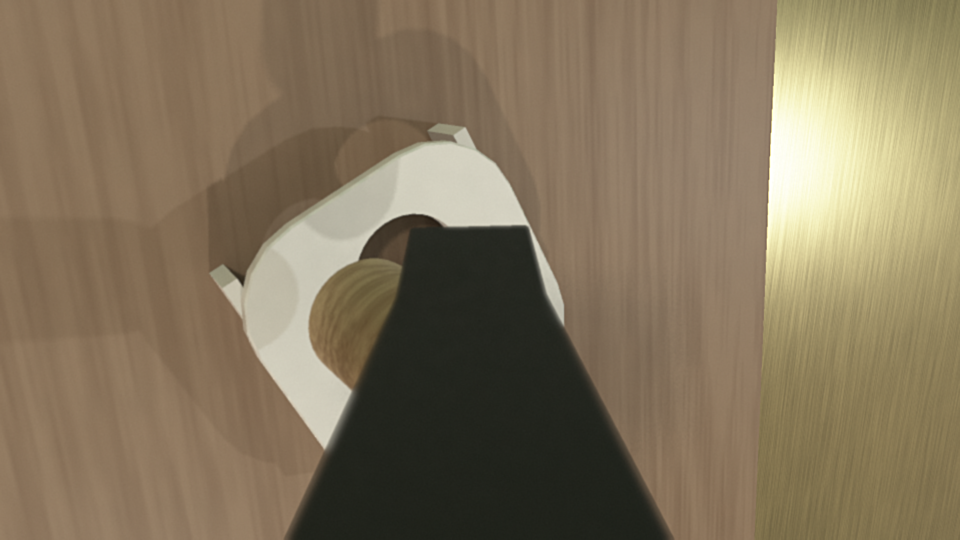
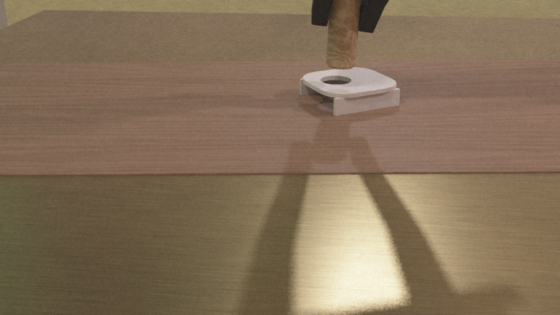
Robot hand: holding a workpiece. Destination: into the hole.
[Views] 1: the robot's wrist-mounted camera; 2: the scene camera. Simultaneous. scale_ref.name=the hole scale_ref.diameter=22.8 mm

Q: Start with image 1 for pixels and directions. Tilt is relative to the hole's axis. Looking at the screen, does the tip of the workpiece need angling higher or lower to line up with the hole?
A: Lower
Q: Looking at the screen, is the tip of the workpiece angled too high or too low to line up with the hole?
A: Too high
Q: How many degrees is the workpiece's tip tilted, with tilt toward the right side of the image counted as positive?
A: -3°
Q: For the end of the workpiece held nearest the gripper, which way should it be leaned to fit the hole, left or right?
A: left
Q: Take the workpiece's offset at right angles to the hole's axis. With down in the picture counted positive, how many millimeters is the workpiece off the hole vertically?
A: 2.5 mm
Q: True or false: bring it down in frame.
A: False
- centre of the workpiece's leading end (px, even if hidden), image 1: [362, 315]
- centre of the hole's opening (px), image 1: [412, 272]
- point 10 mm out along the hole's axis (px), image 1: [434, 284]
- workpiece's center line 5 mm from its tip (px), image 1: [375, 324]
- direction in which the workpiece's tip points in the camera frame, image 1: [-0.53, -0.25, 0.81]
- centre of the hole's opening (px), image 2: [335, 80]
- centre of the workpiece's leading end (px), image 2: [340, 66]
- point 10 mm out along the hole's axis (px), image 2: [336, 66]
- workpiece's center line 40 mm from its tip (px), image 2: [344, 9]
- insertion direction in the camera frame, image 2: [0.00, 0.92, 0.39]
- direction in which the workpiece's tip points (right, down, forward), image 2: [-0.04, 0.94, 0.34]
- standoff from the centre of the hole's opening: 14.1 mm
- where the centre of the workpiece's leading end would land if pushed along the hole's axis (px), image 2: [339, 86]
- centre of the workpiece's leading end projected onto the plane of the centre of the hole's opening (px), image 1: [336, 295]
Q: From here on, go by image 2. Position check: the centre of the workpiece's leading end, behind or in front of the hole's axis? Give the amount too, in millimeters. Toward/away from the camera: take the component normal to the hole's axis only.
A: in front, 15.2 mm
